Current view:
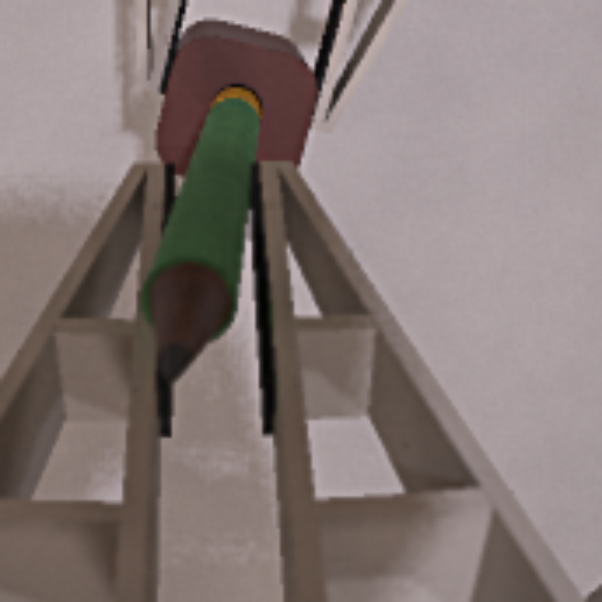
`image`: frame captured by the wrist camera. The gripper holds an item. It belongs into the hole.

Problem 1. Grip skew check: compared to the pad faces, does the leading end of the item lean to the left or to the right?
right
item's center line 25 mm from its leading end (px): (228, 142)

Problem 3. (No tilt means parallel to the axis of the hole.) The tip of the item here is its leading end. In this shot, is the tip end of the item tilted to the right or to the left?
It's tilted to the right.

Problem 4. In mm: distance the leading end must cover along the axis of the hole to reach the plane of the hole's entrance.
Can't tell exactly from nearly end-on: roughly 0 to 15 mm. A side view would help.
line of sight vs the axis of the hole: 10 degrees
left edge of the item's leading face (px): (217, 111)
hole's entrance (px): (236, 110)
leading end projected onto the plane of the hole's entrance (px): (235, 110)
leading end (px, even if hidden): (235, 111)

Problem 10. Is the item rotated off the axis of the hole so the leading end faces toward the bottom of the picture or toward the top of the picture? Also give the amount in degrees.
0 degrees

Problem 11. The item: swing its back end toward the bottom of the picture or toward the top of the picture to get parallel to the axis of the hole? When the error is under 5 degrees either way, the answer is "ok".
ok
